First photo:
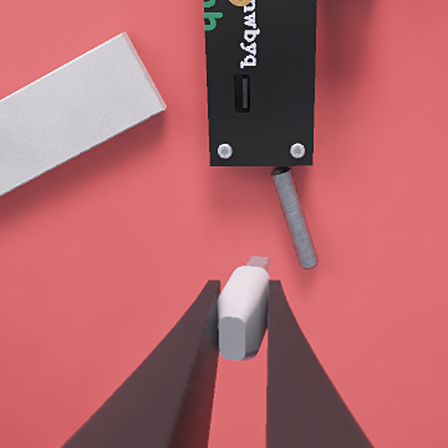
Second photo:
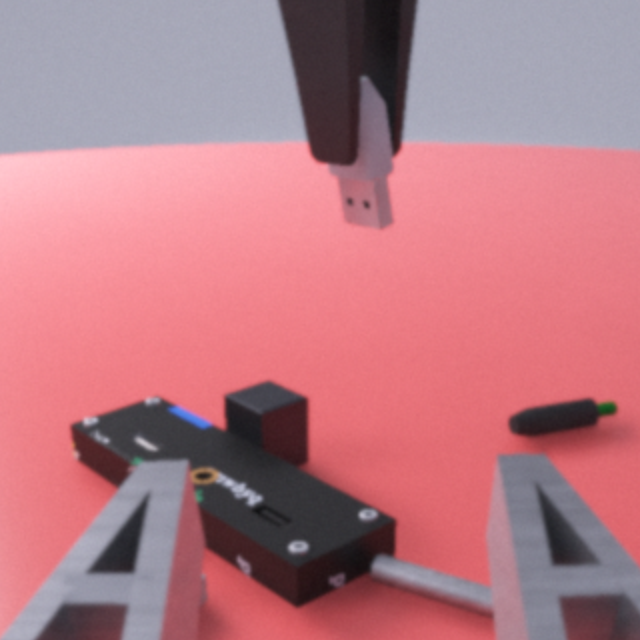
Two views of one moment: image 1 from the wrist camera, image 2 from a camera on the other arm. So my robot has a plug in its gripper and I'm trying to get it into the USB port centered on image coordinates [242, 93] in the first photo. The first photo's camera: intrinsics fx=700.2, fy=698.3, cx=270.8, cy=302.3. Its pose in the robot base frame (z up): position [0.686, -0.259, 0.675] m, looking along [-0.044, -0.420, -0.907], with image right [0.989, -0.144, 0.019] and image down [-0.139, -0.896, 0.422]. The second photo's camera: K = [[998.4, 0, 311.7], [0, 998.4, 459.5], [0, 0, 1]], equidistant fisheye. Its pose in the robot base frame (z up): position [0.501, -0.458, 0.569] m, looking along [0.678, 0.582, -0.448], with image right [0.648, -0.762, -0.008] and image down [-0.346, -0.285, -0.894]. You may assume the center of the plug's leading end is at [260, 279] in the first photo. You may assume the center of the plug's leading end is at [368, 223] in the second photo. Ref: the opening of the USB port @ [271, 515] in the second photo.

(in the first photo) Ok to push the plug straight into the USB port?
No. Swing the plug's back end 10.2° to the right, pivoting on its tip. Shift the plug 5.5 mm to the left and 31.4 mm toward the top of the picture. Then push it straight in.
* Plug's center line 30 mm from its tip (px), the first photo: [235, 331]
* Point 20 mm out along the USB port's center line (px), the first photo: [241, 103]
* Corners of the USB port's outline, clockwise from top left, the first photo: [234, 74], [249, 74], [250, 113], [234, 113]
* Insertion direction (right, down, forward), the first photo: [-0.02, -0.42, 0.91]
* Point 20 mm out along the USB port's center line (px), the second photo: [269, 450]
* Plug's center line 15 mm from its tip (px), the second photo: [359, 160]
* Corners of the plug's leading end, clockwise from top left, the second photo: [343, 223], [357, 217], [394, 224], [380, 230]
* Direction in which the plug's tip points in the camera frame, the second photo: [0.16, 0.84, 0.52]
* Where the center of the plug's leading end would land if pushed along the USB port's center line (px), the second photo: [364, 553]
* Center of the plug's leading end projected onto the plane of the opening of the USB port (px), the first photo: [259, 184]

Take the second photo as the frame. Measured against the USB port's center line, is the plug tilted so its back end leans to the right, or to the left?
Left
